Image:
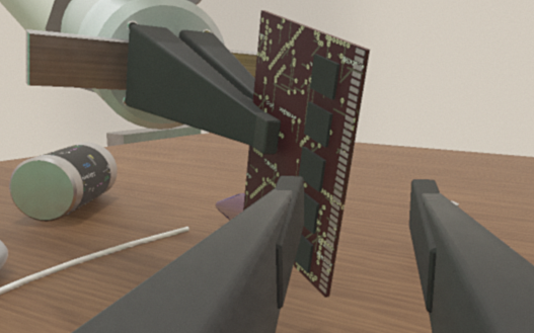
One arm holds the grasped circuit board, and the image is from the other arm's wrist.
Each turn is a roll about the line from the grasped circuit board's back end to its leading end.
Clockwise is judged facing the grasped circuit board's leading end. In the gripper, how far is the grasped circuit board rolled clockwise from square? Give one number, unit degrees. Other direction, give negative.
-3.4
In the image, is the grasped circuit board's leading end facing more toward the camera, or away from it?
toward
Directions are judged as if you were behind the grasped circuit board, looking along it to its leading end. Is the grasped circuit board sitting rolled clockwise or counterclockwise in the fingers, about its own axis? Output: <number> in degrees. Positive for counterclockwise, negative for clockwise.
-3.4
